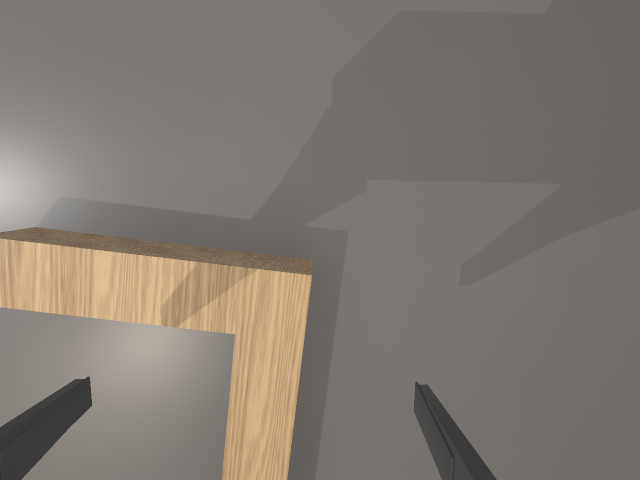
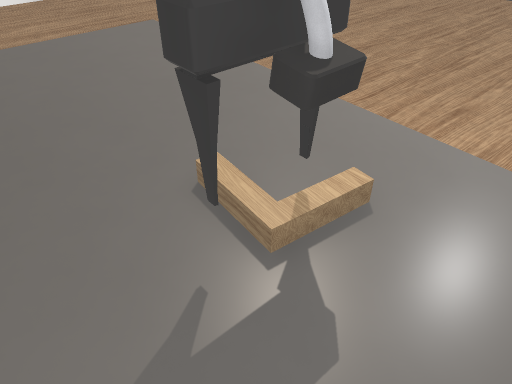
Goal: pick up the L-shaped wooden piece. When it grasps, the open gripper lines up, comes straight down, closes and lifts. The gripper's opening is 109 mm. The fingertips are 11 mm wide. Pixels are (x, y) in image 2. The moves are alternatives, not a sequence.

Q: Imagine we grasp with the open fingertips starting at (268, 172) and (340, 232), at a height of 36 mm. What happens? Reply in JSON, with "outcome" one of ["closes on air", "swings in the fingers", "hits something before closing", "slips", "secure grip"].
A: {"outcome": "closes on air"}

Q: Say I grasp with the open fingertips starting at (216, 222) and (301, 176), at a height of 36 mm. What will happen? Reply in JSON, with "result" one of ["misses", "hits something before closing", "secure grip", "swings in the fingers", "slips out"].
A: {"result": "misses"}

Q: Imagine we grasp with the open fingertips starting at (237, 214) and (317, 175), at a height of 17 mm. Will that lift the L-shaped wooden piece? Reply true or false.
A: true
